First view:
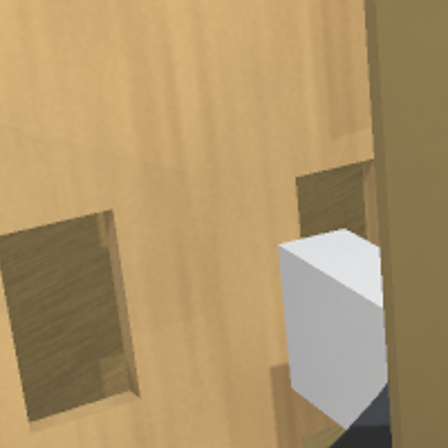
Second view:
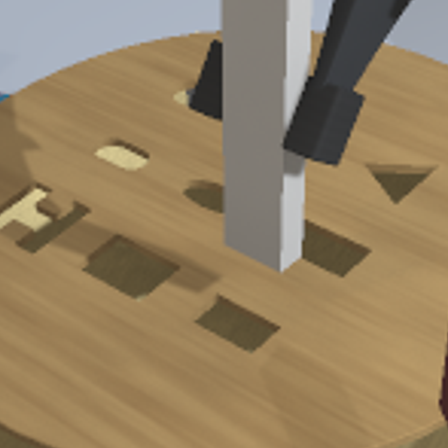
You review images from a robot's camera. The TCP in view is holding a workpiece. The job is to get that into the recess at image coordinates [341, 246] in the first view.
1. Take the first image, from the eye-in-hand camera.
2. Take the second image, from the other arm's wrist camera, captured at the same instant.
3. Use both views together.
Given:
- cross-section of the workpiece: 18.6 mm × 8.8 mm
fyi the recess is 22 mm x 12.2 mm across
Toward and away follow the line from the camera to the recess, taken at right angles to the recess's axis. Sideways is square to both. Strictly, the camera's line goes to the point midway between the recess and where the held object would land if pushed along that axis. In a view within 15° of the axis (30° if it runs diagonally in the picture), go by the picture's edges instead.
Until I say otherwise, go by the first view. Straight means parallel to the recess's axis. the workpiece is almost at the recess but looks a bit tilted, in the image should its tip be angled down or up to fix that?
its tip should be angled down.
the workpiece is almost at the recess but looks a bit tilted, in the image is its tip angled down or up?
its tip is angled up.
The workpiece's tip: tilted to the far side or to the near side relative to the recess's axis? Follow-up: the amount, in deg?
far side, 3°
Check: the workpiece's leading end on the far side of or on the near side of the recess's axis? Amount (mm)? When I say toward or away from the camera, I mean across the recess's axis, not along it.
near side, 11 mm
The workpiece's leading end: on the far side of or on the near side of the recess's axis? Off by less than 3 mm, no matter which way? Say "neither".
near side
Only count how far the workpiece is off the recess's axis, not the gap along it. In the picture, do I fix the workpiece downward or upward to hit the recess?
Fix it upward in the picture.
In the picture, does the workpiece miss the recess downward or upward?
It misses downward in the picture.
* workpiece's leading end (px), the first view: [317, 308]
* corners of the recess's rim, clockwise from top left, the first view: [295, 177], [374, 158], [383, 309], [309, 333]
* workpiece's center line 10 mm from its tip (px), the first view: [358, 335]
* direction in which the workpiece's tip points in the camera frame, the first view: [-0.59, -0.32, 0.74]
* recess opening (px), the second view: [233, 323]
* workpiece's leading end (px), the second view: [262, 250]
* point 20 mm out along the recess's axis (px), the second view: [229, 265]
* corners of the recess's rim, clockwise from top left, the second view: [187, 318], [216, 293], [281, 327], [251, 354]
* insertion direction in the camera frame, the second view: [0.10, 0.70, 0.71]
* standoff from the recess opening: 15 mm
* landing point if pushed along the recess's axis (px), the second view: [264, 294]
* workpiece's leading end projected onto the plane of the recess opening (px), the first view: [253, 274]
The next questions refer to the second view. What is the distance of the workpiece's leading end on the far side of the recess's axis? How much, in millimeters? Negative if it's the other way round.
10
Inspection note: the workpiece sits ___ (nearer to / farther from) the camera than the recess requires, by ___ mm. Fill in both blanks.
Farther from, 10 mm
